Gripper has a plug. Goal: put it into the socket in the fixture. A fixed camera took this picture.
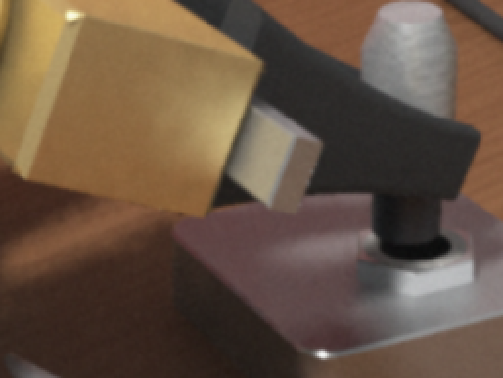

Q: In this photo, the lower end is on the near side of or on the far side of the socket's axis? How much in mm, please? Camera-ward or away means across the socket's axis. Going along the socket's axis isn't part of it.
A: far side, 0.2 mm
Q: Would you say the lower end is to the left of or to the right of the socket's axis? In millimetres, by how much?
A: left, 1.7 mm
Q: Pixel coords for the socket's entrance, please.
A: (415, 245)
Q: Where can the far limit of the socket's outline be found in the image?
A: (415, 229)
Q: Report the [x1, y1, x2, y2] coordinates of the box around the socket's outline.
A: [378, 229, 451, 261]
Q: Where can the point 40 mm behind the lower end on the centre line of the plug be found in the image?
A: (410, 36)
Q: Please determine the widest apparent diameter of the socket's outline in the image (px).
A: 73 px
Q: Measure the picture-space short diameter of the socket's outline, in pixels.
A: 32 px
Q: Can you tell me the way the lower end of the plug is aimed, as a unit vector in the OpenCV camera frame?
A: [0.03, 0.87, 0.49]
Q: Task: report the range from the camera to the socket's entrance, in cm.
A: 44.7 cm
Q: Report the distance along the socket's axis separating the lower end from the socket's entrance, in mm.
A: 1.4 mm
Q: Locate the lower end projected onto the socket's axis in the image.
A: (415, 239)
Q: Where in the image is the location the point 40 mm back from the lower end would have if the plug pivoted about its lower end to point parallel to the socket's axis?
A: (410, 36)
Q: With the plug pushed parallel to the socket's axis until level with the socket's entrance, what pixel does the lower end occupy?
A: (405, 245)
